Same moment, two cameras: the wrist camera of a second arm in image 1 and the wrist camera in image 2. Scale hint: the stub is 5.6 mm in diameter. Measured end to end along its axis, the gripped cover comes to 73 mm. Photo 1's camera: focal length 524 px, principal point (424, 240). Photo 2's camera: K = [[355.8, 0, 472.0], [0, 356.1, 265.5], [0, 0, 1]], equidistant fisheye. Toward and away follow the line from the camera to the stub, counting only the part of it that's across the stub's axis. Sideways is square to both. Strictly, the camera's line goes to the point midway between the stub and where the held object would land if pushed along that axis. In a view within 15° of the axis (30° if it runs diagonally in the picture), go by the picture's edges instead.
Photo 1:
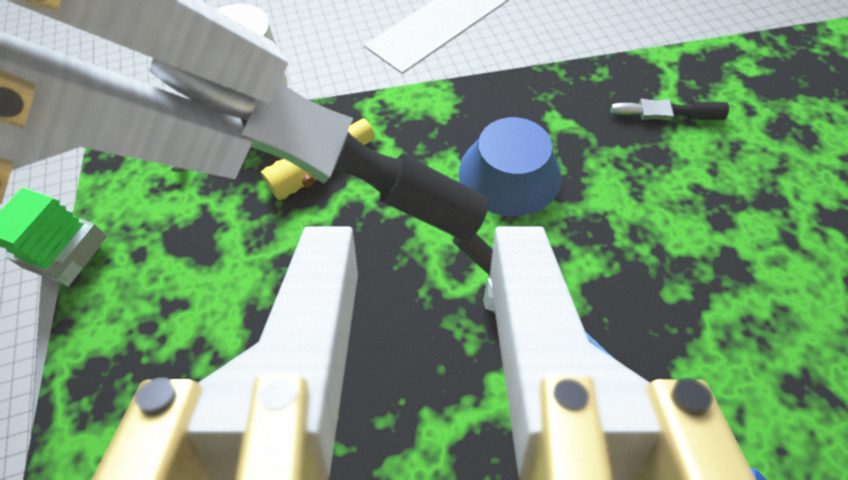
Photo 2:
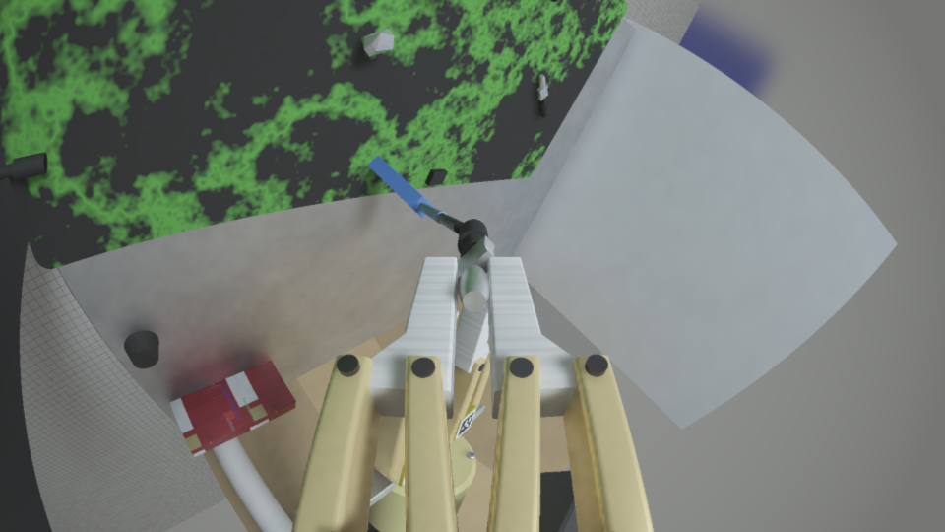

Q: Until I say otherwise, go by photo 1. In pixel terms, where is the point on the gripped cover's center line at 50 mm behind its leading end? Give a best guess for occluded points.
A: (272, 117)
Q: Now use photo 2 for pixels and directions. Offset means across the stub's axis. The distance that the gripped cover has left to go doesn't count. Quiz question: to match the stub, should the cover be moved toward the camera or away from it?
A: Toward it
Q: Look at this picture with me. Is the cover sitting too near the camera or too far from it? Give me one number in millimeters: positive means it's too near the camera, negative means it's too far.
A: -5.7 mm
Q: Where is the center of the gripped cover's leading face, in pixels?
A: (473, 232)
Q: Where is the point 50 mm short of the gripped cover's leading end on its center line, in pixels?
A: (473, 269)
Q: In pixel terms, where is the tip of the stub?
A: (459, 227)
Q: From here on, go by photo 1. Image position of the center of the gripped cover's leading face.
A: (474, 218)
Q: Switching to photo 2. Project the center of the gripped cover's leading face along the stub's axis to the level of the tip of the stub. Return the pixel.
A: (472, 231)
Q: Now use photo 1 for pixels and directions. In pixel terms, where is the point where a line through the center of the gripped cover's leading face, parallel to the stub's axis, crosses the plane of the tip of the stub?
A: (478, 222)
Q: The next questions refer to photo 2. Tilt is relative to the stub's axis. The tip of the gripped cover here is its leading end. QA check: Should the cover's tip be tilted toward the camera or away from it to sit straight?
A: The tip should be tilted 11° toward the camera.
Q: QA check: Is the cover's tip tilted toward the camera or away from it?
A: The tip is tilted 11° away from the camera.
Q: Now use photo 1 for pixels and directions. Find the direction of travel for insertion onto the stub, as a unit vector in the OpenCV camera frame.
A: [0.70, 0.62, 0.35]
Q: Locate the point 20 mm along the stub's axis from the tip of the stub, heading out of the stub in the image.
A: (401, 180)
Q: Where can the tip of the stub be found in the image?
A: (460, 234)
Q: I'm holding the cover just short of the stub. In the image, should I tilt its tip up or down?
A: Down
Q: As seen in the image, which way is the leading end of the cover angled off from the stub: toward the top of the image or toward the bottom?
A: top
